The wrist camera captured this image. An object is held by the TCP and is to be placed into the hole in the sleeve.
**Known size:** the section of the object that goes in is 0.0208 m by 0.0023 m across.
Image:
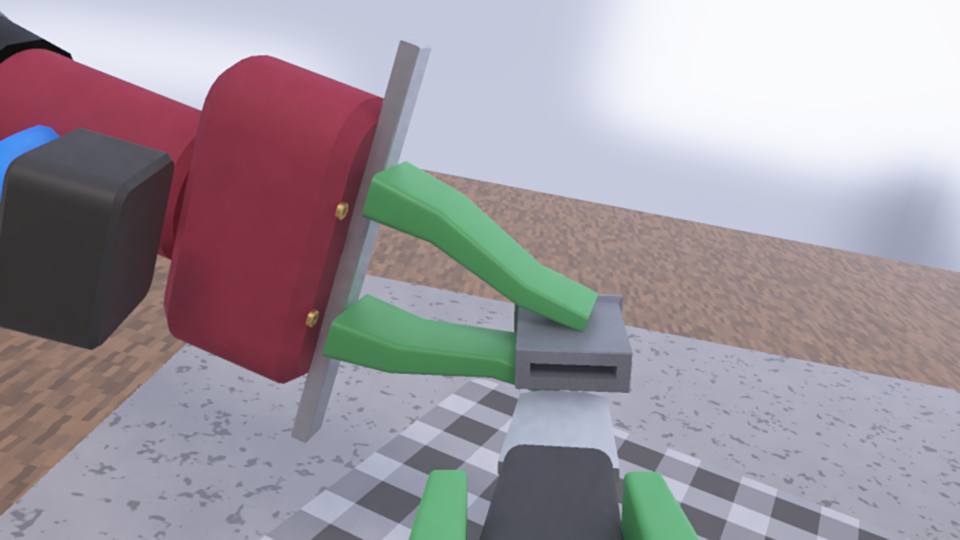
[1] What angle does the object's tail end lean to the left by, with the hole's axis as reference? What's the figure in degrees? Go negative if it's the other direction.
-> 1
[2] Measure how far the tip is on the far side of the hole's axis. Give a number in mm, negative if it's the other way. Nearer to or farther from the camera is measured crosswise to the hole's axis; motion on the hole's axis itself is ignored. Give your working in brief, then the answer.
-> Tip at [563, 393], hole at [573, 371]
Gap along the axis ≈ 8.5 mm
Pushed straight in, it lands at [563, 379]
Its miss has a component of 7.6 px further from the camera
Scale that way ≈ 3.58 px/mm
Offset = 7.6 / 3.58 = 2.1 mm
Final answer: 2.1
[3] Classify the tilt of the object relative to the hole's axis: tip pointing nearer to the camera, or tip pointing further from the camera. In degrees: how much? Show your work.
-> If it were straight, the object would be seen about 25° from end-on
It's seen about 12° from end-on
Its tail end leans 25 - 12 = 13° nearer to the camera, so its tip points further from the camera
Final answer: 13° further
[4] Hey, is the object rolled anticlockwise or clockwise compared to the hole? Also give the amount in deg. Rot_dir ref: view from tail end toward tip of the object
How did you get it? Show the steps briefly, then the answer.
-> Across its tip, its midline runs from [542, 392] to [585, 394]
Matched to the hole, that would run from [542, 392] to [585, 394]
So it's rolled about 0°
Final answer: 0°
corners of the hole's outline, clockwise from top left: [530, 363], [617, 366], [616, 379], [529, 376]
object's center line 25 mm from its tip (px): [562, 416]
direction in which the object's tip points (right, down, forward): [0.11, -0.06, 0.99]
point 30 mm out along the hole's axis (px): [578, 424]
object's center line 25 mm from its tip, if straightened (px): [567, 441]
